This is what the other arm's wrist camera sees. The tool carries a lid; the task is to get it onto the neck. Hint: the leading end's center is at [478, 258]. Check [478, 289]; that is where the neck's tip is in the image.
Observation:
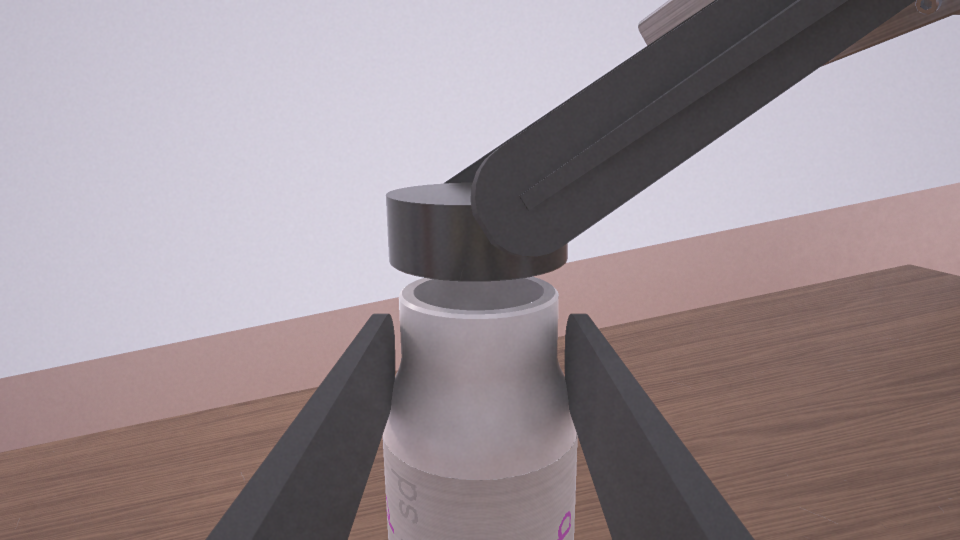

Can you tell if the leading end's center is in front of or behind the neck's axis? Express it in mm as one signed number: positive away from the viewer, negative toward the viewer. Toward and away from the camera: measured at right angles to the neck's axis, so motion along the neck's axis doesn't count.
+3

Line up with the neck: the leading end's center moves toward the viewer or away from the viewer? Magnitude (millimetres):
toward, 3 mm
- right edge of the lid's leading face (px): [566, 257]
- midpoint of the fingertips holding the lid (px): [456, 235]
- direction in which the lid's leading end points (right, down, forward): [0.01, 0.97, 0.25]
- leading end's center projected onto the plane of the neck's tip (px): [478, 285]
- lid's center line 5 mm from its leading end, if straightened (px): [478, 235]
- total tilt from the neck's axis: 0°
